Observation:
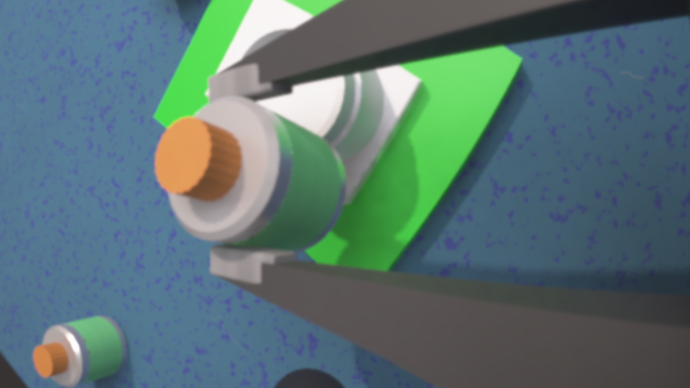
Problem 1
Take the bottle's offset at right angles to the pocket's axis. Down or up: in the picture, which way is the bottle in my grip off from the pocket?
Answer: down
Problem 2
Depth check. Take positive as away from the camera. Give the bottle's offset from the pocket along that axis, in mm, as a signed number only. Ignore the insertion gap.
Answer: -12.7
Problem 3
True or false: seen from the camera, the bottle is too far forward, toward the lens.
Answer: True
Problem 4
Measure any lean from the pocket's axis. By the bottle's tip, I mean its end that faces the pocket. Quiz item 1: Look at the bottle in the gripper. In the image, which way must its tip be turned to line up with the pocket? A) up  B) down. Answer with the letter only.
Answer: A
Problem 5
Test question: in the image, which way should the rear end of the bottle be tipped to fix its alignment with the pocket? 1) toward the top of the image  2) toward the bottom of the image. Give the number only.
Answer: 2
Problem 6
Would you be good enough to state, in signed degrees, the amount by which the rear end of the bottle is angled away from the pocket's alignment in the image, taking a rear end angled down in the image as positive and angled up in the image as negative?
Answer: -10°
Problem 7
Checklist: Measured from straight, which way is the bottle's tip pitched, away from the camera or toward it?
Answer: The tip is pitched 9° toward the camera.
